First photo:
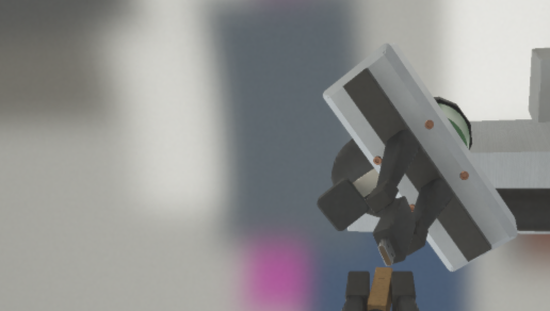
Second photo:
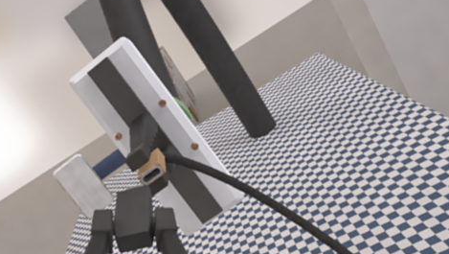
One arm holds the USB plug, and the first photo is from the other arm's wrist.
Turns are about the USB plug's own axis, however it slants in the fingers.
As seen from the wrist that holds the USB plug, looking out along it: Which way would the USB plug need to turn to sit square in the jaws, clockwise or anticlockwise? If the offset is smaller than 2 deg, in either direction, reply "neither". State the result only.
Clockwise

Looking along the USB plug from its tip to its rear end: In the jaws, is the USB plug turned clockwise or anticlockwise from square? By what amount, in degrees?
Clockwise, 13 deg
